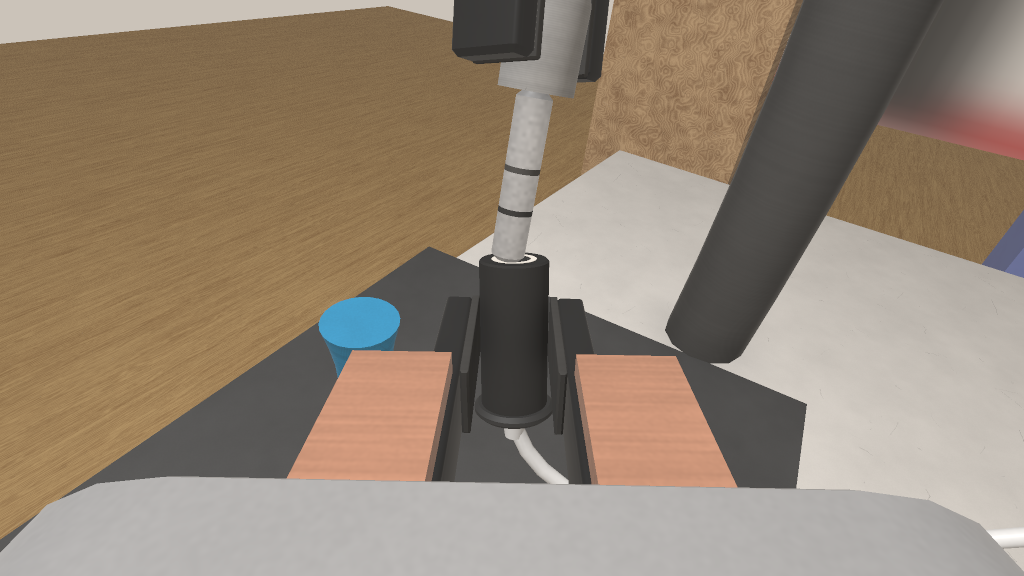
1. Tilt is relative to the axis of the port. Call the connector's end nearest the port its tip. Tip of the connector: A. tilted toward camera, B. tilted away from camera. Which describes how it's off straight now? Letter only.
B
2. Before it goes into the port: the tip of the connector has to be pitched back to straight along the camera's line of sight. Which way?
Toward the lens
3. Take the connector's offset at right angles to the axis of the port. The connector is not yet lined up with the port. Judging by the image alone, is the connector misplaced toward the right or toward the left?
Toward the left
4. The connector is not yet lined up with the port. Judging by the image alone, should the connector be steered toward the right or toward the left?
Toward the right
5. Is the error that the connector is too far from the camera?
No
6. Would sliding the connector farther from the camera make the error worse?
No
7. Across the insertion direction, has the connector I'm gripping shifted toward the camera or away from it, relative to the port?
It has shifted toward the camera.
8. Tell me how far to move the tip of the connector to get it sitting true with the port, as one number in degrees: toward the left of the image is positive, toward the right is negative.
-9.5°
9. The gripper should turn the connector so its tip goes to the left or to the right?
So the tip goes to the right.
